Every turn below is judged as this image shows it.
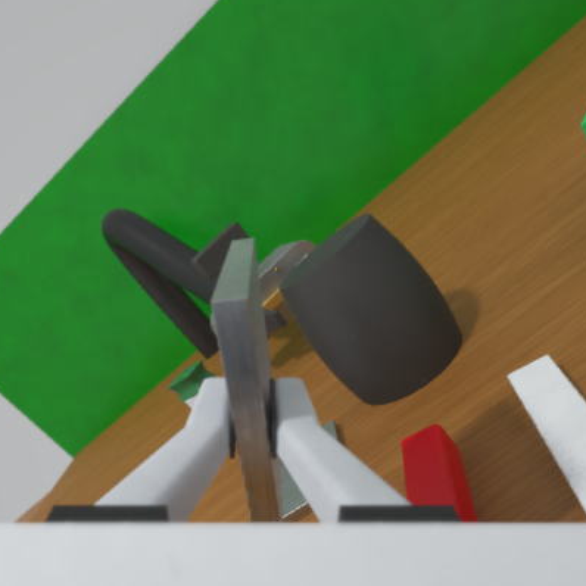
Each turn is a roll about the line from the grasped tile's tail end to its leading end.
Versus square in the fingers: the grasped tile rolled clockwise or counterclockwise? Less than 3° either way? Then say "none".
counterclockwise
